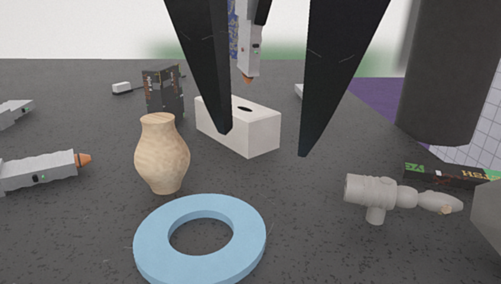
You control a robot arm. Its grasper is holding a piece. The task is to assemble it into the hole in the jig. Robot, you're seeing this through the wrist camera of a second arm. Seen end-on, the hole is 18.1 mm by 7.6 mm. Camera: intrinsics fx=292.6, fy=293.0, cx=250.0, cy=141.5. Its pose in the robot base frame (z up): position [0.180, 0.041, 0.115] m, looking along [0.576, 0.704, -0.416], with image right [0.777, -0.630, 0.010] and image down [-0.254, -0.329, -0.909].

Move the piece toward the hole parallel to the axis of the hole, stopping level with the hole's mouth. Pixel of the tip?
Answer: (247, 106)

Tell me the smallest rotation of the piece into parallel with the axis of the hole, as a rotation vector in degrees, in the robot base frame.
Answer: [-8, 3, 0]

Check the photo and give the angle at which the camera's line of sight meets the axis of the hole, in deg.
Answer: 72°

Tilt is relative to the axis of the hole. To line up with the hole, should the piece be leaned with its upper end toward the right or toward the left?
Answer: Its upper end should be leaned toward the left.

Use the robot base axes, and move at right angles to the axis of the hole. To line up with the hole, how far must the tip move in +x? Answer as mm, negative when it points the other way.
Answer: -4.8

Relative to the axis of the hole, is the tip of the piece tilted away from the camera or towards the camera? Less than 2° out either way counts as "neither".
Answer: away

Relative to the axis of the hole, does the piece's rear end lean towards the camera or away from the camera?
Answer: towards

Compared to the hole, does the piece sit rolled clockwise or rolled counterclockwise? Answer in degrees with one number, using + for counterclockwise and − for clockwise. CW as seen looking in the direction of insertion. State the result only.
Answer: -17

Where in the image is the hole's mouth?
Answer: (244, 108)

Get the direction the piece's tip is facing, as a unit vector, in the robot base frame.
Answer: [0.05, 0.13, -0.99]

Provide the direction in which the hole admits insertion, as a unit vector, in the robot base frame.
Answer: [0.00, 0.00, -1.00]

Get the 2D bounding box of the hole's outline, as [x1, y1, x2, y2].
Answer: [237, 106, 252, 112]

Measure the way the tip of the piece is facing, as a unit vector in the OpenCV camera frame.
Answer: [-0.06, 0.84, 0.53]

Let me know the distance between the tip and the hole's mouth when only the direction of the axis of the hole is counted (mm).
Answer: 20.2 mm

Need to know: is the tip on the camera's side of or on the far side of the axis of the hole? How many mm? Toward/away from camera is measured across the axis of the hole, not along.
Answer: Can't tell exactly from this view: probably between 4.0 mm to the far side and 15.0 mm to the far side. I'd look again from closer, or from another side.

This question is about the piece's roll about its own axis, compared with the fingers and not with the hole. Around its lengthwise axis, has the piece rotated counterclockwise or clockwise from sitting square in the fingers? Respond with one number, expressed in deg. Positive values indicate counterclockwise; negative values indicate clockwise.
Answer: 9

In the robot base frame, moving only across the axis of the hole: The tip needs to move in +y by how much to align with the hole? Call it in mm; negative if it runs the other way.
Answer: -3.1

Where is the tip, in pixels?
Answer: (247, 82)

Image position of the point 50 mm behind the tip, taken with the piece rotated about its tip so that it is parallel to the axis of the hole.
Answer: (247, 14)
